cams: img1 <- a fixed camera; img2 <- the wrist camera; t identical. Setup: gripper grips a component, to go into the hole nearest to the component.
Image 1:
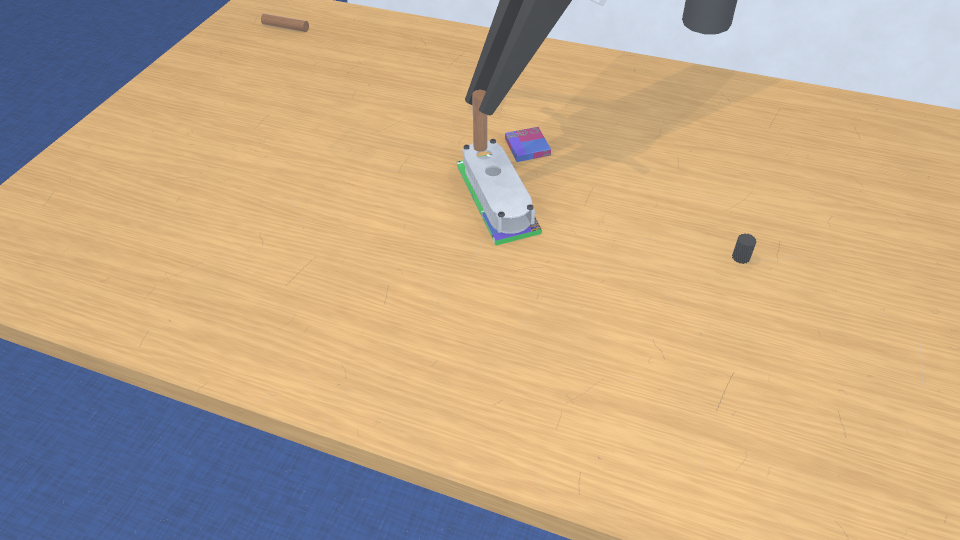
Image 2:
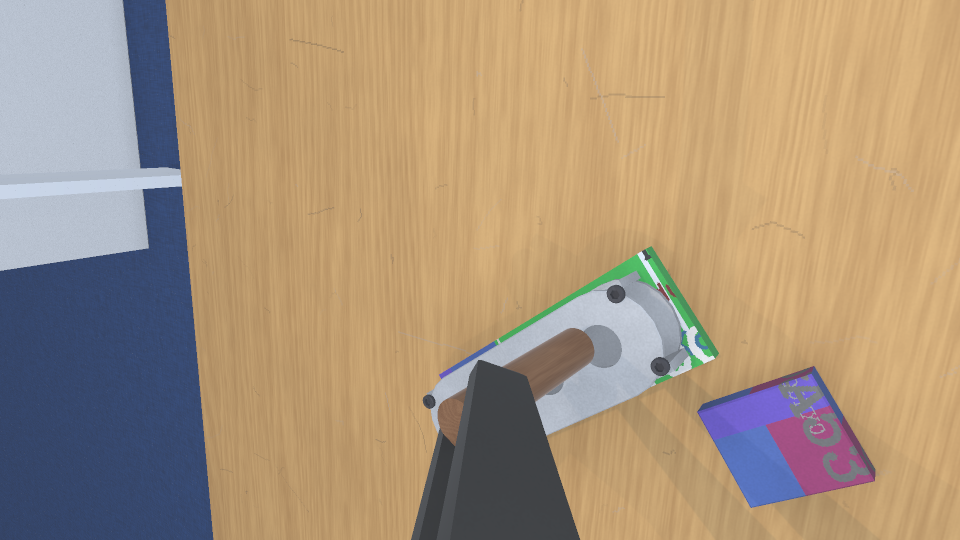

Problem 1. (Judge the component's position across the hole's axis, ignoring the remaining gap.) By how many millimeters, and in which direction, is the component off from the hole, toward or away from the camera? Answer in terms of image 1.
2.7 mm toward the camera
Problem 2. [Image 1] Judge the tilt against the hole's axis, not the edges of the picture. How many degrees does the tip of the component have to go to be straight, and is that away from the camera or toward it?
4°, toward the camera
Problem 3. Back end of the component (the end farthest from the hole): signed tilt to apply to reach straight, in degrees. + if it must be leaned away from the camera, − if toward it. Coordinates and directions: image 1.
4°
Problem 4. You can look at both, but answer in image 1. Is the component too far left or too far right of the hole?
left
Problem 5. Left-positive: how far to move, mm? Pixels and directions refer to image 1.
-3.4 mm
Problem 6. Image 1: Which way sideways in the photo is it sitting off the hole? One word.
left
